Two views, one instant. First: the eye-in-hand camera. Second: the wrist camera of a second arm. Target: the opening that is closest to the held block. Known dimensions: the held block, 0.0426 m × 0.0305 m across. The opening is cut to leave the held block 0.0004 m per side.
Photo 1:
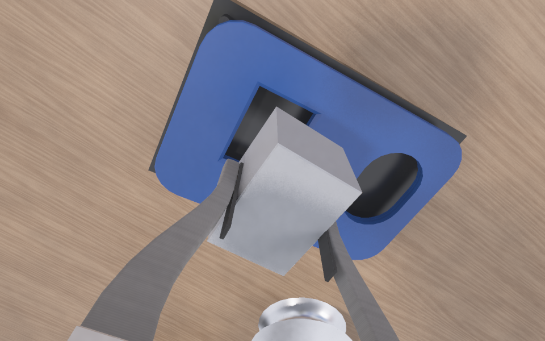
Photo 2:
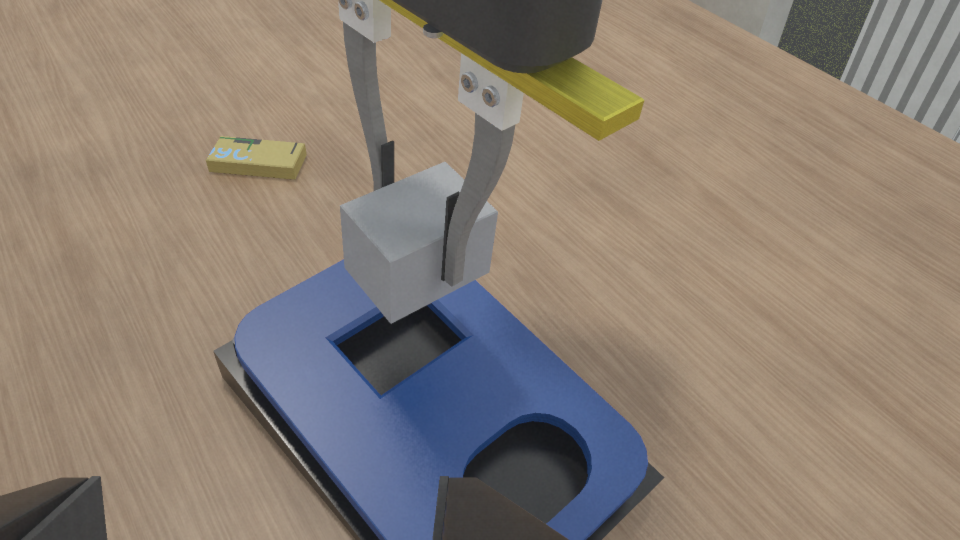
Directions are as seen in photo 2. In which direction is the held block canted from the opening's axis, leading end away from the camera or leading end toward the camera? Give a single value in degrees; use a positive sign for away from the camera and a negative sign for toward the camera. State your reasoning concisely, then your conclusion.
Leading end at (417, 270)
30 mm back along its center line: (419, 210)
If it were straight, that would be at (421, 213)
The difference has a component of 2.0 px away from the camera
At about 2.16 px/mm, that's 2.0 / 2.16 = 0.9 mm
Its rear end leans asin(0.9 / 30) = 2° that way, so its leading end points toward the camera
Answer: -2
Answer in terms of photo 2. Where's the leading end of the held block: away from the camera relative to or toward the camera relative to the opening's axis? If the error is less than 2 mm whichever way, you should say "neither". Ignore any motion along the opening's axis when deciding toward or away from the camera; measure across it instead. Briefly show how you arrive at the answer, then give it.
Photo 2: leading end at (417, 270), opening at (400, 336)
Photo 1: leading end at (279, 169), opening at (267, 138)
Let g be the gap along the axis, d the offset away from photo 2's camera, and s the offset to the right in photo 2
s ≈ 4.8 mm
In photo 2 it looks 23.8 mm out along the axis: 0.57 g + 0.82 d - 0.01 s = 23.8
In photo 1 it looks 12.4 mm out along the axis: 0.43 g - 0.86 d - 0.28 s = 12.4
Solving: g = 37.7 mm, d = 2.9 mm
Answer: away
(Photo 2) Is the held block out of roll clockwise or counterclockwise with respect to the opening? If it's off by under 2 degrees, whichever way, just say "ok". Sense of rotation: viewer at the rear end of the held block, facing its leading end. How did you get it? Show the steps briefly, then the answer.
Across its leading end, its midline runs from (368, 295) to (463, 248)
Matched to the opening, that would run from (371, 298) to (460, 245)
So it's rolled about 5° clockwise
Answer: clockwise
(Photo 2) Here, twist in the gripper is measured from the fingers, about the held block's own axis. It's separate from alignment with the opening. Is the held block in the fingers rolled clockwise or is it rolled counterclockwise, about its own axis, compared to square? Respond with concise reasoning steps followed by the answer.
Across its leading end, its midline runs from (368, 295) to (463, 248)
Square in the fingers, that would run from (371, 298) to (460, 245)
So it's rolled about 5° clockwise
Answer: clockwise
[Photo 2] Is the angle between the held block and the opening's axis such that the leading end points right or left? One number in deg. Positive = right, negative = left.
1
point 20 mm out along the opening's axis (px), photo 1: (269, 157)
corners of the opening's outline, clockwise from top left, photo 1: (259, 87), (316, 115), (275, 182), (222, 160)
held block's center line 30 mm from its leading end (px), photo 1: (281, 216)
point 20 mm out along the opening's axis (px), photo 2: (402, 306)
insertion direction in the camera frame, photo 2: [-0.11, 0.64, 0.76]
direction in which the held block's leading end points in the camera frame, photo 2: [-0.09, 0.67, 0.74]
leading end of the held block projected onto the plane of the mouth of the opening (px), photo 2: (413, 330)
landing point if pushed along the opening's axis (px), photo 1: (274, 130)
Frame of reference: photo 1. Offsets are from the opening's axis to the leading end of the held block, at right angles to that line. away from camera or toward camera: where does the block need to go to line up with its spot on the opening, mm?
away from camera, 4.2 mm
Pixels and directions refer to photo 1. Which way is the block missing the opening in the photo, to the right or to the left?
It's missing it to the right.
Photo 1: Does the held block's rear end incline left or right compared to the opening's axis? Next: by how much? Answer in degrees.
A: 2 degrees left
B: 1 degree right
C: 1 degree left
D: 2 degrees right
A
